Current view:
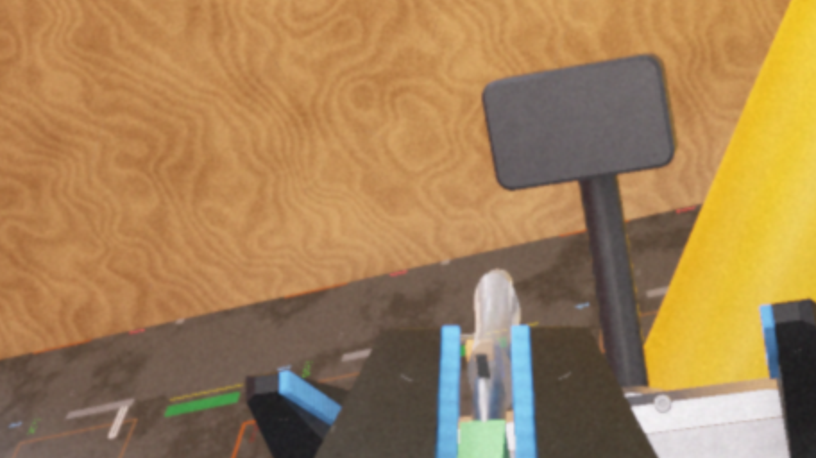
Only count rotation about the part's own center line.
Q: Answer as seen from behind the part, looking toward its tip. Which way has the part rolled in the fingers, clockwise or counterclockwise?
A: counterclockwise

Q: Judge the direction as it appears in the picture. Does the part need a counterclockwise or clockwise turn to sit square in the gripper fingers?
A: clockwise

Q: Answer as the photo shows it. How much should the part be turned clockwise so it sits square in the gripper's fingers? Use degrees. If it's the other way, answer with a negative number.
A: +6
